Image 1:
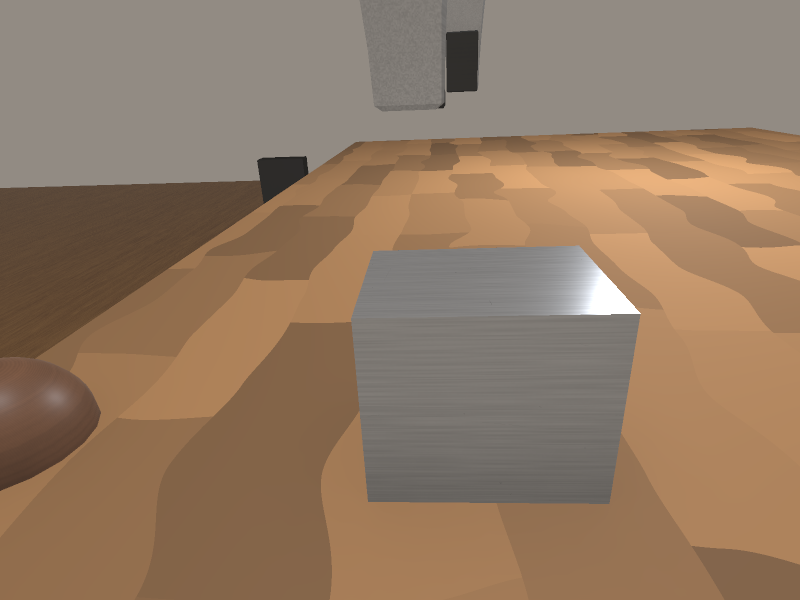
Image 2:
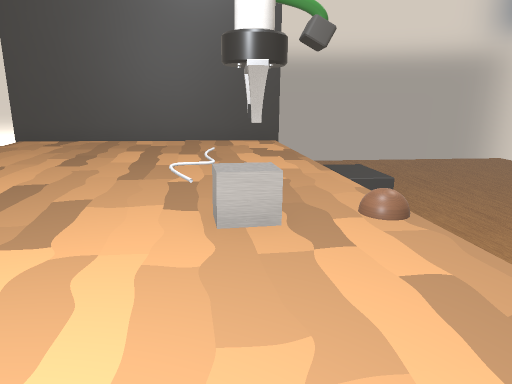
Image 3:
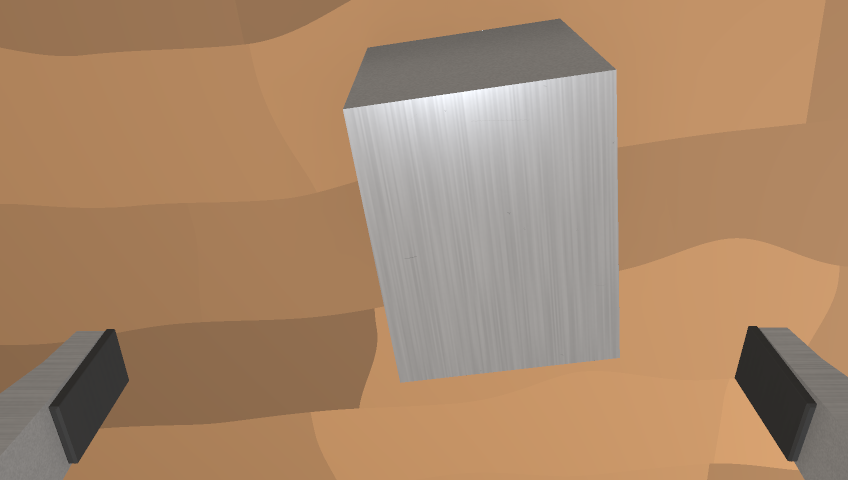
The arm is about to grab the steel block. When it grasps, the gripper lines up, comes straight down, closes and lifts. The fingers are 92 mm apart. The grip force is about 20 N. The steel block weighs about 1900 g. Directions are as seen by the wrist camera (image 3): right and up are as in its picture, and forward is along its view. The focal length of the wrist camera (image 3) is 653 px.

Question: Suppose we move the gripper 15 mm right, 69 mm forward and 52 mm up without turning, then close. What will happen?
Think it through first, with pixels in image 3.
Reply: Open fingertips: (306, 103) and (667, 100)
Their height above the table: 26 mm
Way in: clear.
The fingers overlap it by 35 mm from their tips.
Width at the pads: 55 mm
Once gripped, the pads press on it about 5° from head-on.
Weight: about 1900 g
Center of mass: (484, 191), 23 mm horizontally from the middle of where it's gripped
That's more twist than the pads can resist.
Answer: It swings in the fingers, since they grip too far from its center of mass.
